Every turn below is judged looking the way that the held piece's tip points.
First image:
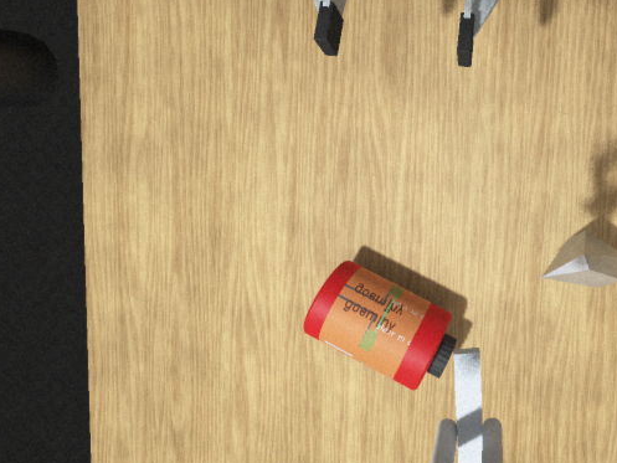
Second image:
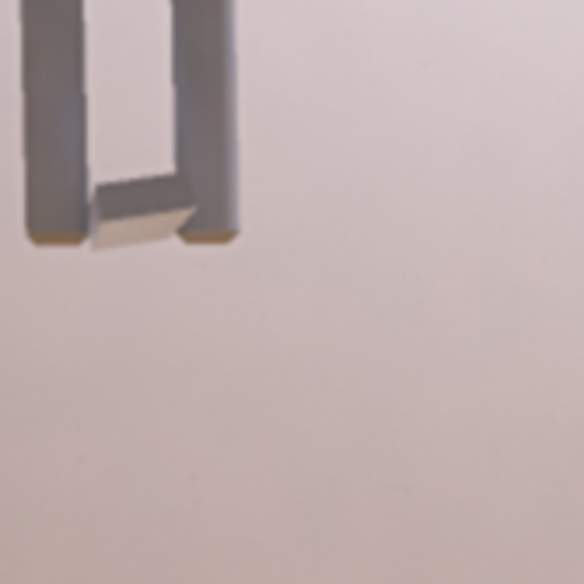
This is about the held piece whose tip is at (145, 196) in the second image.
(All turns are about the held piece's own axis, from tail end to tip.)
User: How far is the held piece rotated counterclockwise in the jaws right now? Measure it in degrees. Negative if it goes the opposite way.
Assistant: -8
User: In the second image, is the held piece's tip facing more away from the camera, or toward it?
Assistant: Toward
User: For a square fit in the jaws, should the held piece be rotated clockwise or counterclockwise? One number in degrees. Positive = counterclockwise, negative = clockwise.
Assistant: +8
